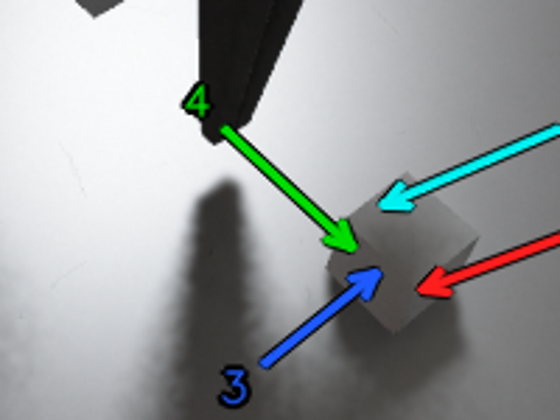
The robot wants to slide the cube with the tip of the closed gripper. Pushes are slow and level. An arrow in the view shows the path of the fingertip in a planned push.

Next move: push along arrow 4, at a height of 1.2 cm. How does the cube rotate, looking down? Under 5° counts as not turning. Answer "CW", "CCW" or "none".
CCW
